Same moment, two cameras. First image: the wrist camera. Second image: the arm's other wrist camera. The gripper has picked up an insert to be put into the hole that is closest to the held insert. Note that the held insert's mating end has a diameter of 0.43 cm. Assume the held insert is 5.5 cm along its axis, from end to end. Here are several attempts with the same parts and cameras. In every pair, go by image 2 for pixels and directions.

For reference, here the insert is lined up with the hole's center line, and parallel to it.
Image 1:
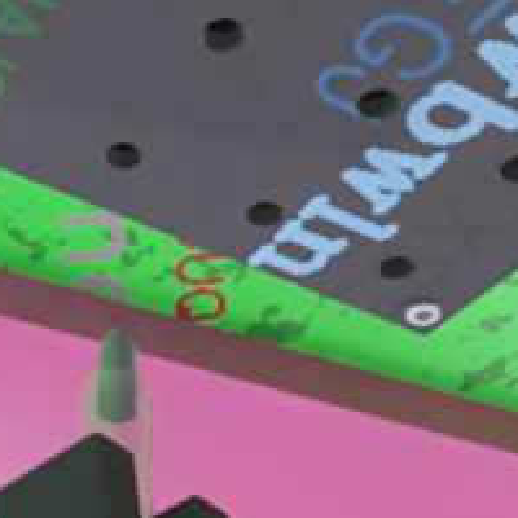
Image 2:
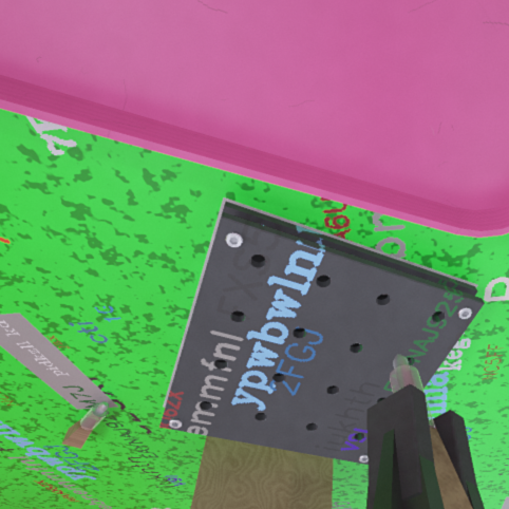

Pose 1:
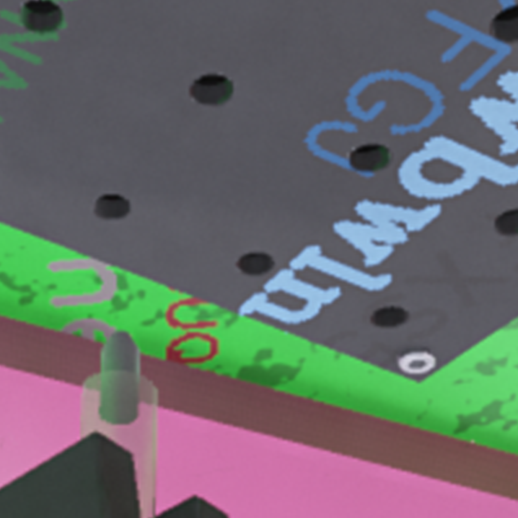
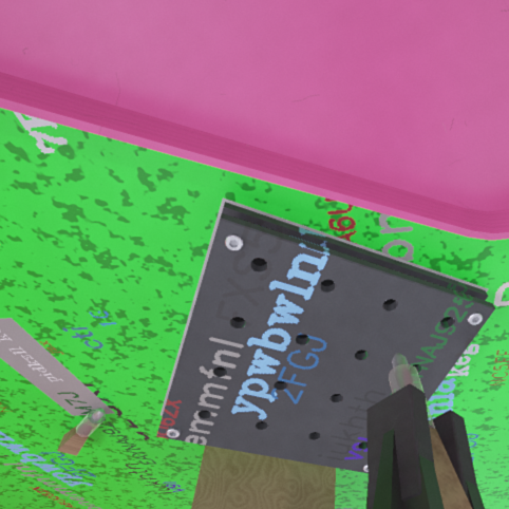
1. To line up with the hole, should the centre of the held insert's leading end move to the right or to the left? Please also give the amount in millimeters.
Right, 1.9 mm
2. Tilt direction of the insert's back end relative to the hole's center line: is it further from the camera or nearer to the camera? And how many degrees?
Further, 1°
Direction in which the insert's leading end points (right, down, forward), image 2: [-0.11, -0.60, 0.79]

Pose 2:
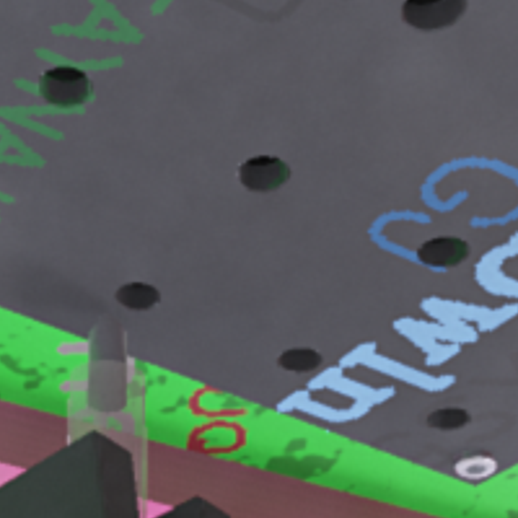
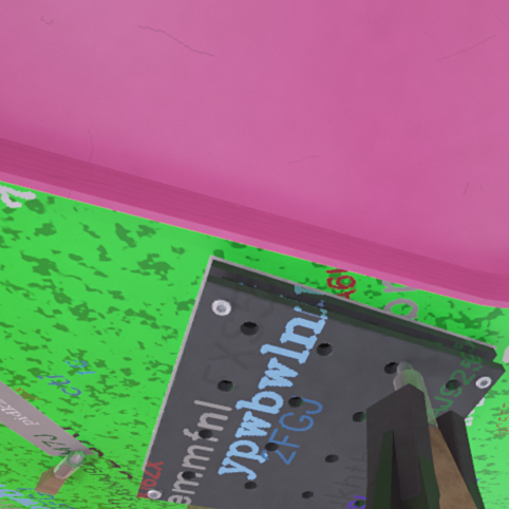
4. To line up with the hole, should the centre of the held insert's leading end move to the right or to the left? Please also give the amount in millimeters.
Left, 3.5 mm
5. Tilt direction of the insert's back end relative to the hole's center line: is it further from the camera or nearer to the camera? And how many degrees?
Nearer, 5°
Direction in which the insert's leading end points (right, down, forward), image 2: [-0.07, -0.52, 0.85]

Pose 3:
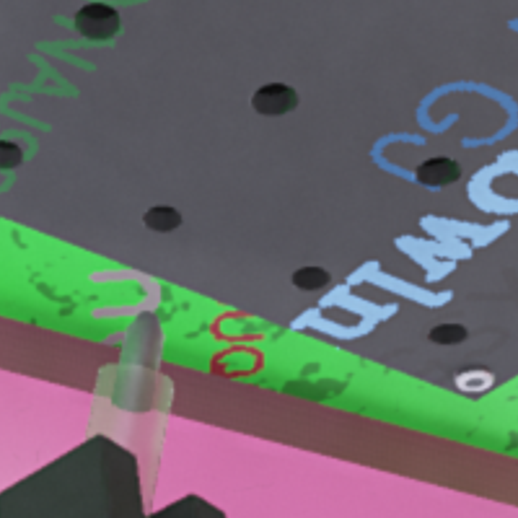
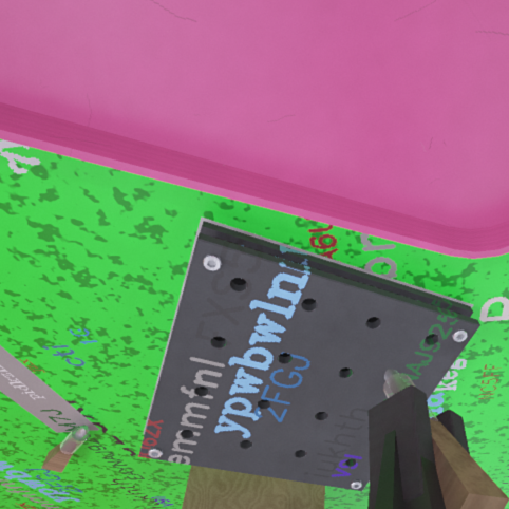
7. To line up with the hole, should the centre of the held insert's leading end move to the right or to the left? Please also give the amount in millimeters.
Left, 1.0 mm
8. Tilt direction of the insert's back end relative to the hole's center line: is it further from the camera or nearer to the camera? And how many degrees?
Nearer, 10°
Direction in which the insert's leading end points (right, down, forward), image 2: [-0.23, -0.38, 0.89]
